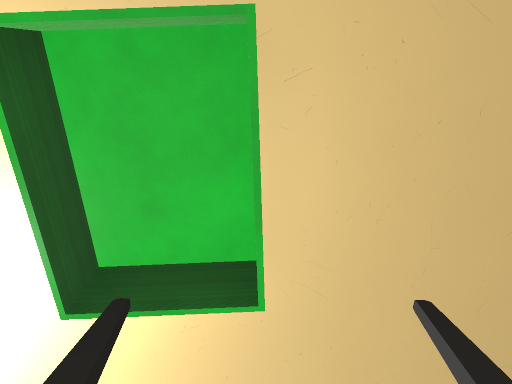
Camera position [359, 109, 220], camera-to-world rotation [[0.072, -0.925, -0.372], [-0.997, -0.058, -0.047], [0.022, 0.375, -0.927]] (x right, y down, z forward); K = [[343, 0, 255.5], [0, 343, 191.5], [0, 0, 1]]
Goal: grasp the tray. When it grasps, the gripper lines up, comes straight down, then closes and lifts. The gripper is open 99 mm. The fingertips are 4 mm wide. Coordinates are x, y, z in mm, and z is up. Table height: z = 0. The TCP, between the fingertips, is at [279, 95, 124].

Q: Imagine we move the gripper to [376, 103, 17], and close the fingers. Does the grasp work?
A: No.

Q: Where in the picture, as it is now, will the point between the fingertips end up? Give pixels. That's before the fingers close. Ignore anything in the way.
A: [261, 20]

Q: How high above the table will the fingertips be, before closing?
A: 17 mm

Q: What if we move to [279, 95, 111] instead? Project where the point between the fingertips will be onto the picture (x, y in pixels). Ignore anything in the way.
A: [271, 280]

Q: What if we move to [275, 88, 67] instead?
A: [279, 233]

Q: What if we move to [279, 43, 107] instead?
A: [400, 280]

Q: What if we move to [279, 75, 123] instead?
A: [330, 303]
